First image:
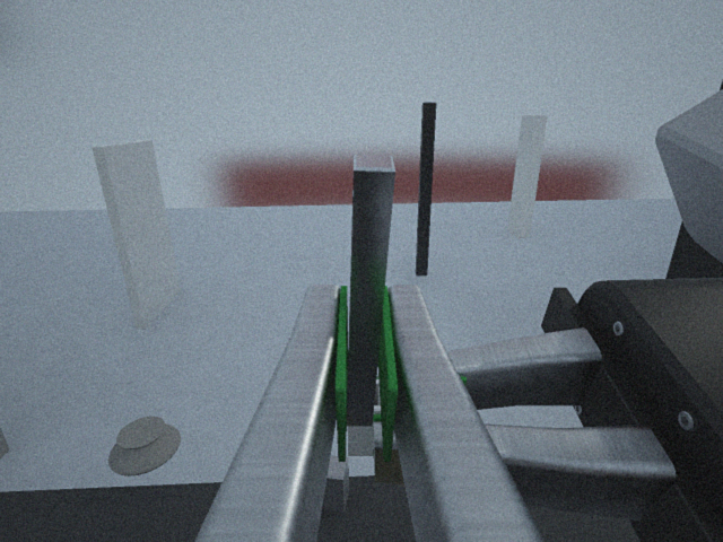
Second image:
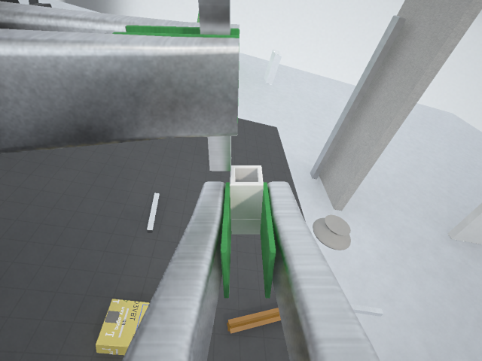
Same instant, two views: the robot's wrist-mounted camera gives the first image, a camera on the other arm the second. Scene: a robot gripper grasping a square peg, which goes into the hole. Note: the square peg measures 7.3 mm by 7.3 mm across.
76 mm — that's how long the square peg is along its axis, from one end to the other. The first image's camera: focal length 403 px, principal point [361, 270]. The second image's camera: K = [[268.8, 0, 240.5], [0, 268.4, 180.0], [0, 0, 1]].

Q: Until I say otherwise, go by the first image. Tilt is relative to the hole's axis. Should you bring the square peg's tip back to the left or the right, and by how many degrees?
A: The right, 2°
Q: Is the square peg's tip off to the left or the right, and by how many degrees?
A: The left, 2°
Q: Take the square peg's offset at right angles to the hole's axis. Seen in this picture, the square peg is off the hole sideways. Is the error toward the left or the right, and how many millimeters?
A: Toward the left, 2.0 mm
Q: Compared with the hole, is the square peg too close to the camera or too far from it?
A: Too close
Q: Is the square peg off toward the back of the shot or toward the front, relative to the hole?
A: Toward the front
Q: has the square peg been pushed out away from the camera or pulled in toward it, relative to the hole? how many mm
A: pulled in toward the camera, 9.2 mm
